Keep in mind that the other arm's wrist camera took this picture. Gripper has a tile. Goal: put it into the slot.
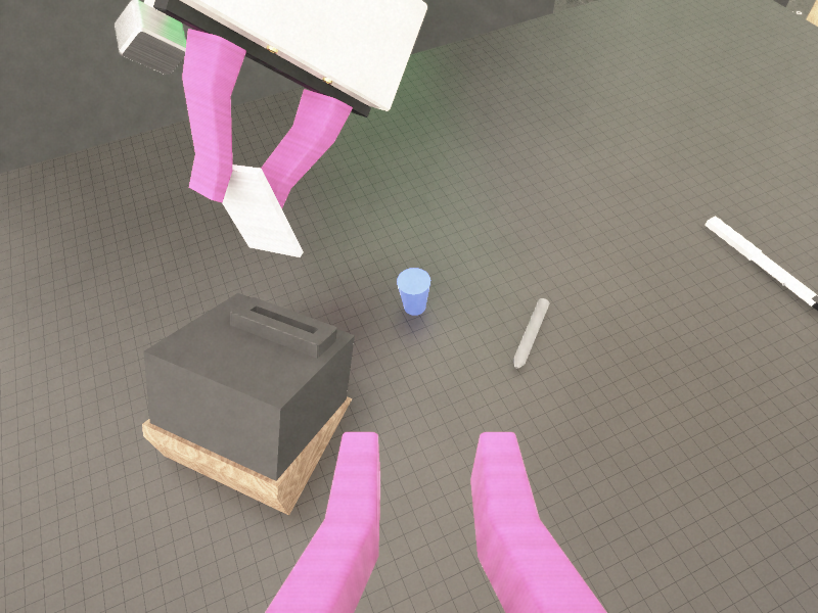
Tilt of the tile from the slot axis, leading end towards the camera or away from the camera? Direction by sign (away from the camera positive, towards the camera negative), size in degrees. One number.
22
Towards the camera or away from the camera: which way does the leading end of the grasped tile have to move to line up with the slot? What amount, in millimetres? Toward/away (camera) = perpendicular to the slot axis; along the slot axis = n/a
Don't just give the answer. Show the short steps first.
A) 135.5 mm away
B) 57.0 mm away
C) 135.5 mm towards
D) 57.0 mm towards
Leading end at (275, 249), slot at (284, 319)
Gap along the axis ≈ 9.2 mm
Pushed straight in, it lands at (275, 264)
Its miss has a component of 53.6 px away from the camera
Scale that way ≈ 0.94 px/mm
Offset = 53.6 / 0.94 = 57.0 mm
So: D
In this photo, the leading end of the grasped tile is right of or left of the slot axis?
left
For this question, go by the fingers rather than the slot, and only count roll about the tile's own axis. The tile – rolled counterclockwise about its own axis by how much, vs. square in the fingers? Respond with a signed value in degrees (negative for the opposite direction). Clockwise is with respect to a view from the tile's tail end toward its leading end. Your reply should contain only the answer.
26
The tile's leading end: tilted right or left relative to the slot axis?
right
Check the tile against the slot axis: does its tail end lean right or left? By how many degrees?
left, 22°
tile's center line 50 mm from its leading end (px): (237, 181)
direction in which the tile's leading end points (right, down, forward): [0.19, 0.58, 0.79]
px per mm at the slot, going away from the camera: 1.1
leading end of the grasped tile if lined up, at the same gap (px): (285, 302)
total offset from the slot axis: 57.5 mm
